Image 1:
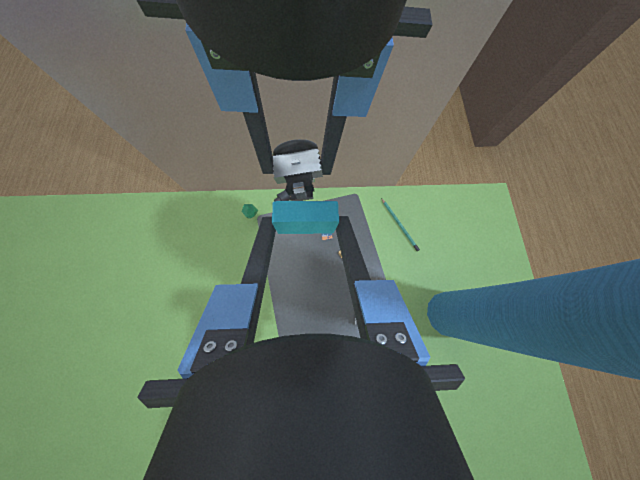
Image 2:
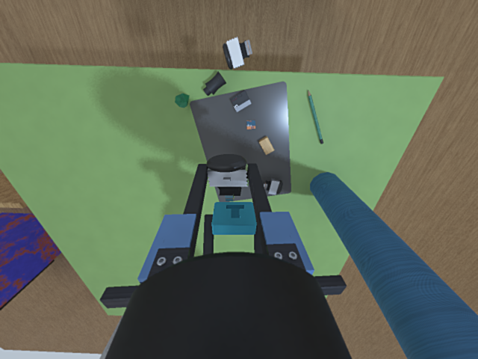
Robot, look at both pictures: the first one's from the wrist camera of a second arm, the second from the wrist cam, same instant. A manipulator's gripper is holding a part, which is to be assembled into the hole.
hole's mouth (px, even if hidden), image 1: x=307, y=210
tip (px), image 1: x=301, y=196
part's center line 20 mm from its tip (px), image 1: x=298, y=176
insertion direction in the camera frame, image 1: [0.03, 0.98, -0.20]
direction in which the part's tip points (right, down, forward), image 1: [0.13, 0.98, -0.17]
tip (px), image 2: x=231, y=195
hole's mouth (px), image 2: x=235, y=211
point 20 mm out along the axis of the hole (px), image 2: x=235, y=198
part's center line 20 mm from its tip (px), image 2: x=229, y=182
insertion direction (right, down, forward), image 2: [-0.03, 0.84, 0.55]
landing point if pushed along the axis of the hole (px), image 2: x=231, y=205
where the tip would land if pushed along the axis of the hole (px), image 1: x=301, y=214
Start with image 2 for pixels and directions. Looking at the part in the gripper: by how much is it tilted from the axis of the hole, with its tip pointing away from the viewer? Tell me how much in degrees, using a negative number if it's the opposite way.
+1
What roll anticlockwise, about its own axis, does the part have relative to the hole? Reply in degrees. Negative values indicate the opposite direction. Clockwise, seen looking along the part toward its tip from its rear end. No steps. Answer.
-8
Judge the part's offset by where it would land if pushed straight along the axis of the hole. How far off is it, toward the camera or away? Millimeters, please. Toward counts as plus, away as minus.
-9.3 mm
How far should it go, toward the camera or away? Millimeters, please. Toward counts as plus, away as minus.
+9.3 mm
